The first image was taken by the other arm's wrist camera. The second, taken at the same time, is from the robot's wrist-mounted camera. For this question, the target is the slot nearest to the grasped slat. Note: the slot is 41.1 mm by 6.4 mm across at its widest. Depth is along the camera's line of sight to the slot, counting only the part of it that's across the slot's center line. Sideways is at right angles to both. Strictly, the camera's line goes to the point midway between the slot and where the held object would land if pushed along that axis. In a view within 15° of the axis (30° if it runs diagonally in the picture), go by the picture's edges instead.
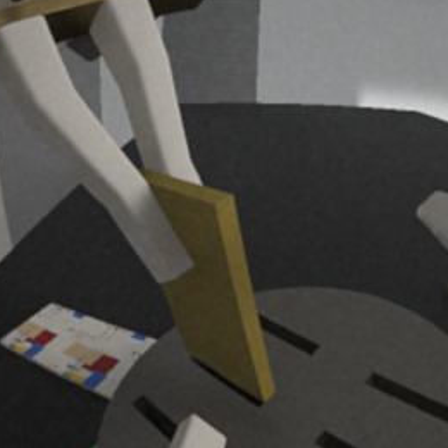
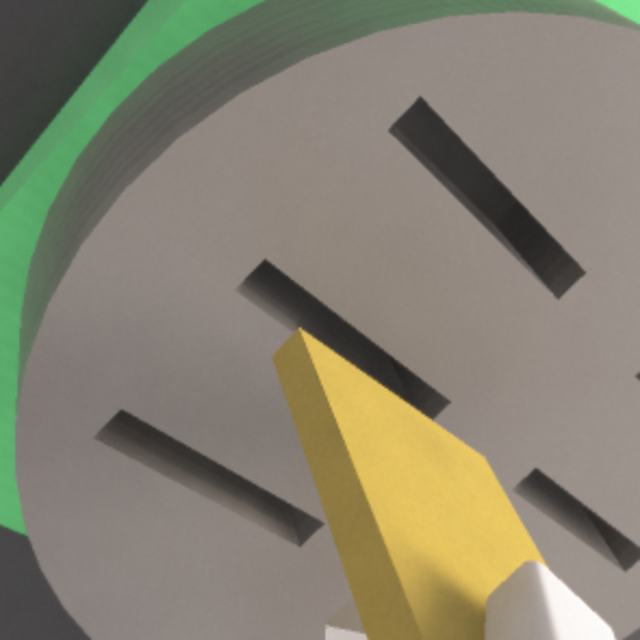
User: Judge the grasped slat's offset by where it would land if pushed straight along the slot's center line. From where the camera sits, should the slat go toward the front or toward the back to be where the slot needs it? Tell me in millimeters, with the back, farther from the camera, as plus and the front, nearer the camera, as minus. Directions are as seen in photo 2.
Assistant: -6.0 mm
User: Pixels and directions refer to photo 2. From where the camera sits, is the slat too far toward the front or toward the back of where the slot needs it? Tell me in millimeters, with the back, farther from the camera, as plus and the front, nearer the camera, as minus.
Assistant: +6.0 mm
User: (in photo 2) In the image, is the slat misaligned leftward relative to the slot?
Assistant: No
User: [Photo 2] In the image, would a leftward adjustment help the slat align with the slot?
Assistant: Yes
